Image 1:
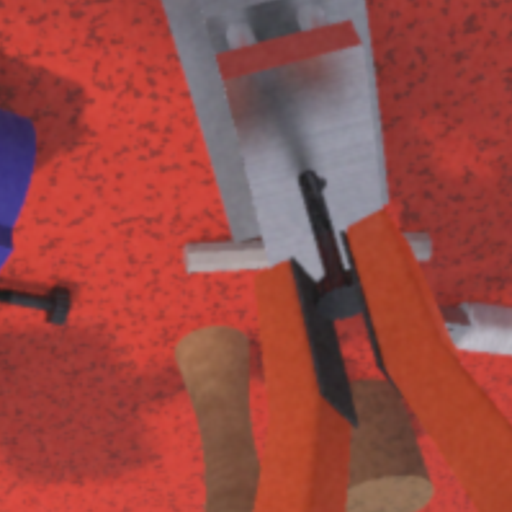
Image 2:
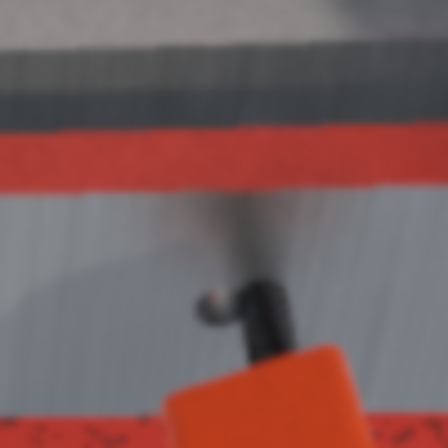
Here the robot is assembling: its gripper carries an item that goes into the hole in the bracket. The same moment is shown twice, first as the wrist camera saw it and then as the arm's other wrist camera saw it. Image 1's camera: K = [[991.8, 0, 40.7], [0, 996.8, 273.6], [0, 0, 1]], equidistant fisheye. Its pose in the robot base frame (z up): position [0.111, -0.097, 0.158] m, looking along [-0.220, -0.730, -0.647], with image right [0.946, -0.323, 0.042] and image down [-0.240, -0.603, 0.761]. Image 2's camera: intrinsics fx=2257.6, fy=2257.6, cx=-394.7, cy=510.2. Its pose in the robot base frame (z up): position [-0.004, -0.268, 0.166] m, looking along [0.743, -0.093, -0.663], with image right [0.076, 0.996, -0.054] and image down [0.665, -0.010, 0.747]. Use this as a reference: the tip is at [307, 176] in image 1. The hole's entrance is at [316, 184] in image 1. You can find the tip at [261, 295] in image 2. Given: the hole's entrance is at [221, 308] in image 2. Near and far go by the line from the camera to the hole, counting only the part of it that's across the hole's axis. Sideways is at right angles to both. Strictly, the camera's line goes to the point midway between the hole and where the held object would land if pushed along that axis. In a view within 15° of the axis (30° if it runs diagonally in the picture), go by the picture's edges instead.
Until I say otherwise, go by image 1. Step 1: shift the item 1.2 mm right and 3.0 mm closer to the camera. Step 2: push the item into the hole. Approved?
No. That move goes the wrong way. Shift the item 1.2 mm right and 3.0 mm farther from the camera. Then guide it straight in.
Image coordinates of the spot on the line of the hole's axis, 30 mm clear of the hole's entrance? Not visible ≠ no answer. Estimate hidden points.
[354, 310]
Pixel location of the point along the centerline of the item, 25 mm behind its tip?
[337, 281]
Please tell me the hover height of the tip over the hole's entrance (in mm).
0.2 mm
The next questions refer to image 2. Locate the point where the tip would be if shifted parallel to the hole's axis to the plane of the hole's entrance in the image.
[261, 294]
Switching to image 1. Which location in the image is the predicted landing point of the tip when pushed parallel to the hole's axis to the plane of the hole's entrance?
[306, 176]
